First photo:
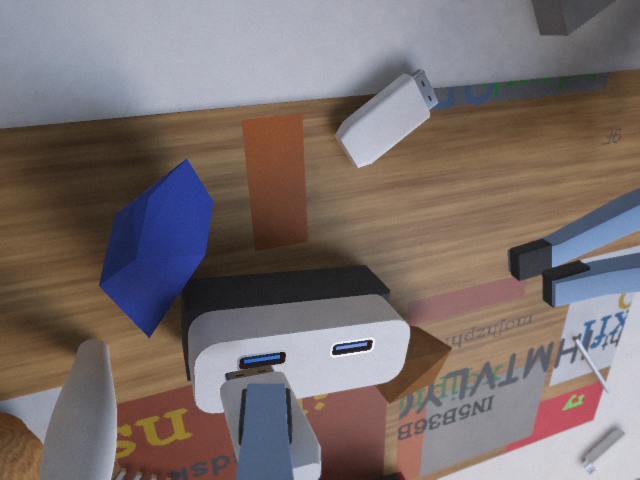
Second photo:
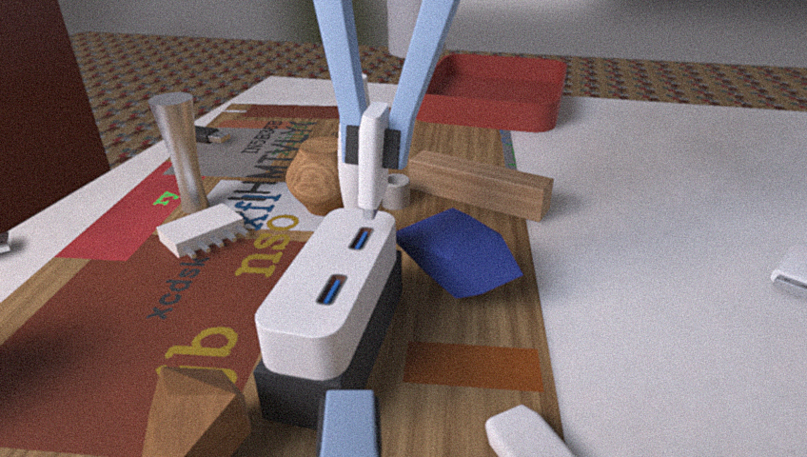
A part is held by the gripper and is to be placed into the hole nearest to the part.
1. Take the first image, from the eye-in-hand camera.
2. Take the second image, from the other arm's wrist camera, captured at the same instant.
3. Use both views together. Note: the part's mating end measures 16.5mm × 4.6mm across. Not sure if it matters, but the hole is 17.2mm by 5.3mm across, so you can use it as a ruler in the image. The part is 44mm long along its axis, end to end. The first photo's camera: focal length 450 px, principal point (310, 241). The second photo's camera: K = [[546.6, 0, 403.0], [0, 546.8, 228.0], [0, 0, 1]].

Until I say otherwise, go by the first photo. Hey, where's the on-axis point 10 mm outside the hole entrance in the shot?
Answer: (269, 378)
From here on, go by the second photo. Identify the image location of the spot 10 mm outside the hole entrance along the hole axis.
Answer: (360, 217)
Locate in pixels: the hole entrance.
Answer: (361, 238)
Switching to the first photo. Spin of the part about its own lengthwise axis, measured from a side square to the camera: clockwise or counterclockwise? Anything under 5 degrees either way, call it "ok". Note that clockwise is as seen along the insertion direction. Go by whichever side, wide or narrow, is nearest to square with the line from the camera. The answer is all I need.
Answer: Clockwise
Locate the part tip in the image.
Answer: (248, 374)
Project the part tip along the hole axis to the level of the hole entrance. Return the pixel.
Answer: (243, 355)
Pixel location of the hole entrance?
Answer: (262, 360)
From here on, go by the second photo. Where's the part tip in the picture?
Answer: (373, 210)
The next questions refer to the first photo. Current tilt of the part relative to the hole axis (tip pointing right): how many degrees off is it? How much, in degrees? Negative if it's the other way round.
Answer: -2
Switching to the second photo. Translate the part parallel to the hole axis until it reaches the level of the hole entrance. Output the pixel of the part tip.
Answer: (373, 230)
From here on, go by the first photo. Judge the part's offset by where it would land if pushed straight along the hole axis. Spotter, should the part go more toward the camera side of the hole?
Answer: No
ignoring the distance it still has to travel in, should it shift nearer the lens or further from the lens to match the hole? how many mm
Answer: further from the lens, 5 mm
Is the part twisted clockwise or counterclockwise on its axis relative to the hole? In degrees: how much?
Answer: 2 degrees counterclockwise
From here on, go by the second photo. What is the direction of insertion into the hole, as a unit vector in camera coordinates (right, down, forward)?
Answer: [0.01, 0.86, 0.52]
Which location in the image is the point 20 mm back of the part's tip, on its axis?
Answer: (374, 167)
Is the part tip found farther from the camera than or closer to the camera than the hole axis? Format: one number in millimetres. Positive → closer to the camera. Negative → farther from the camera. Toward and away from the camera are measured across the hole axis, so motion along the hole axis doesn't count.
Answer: -6
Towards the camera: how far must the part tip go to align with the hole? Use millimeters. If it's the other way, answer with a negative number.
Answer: 6
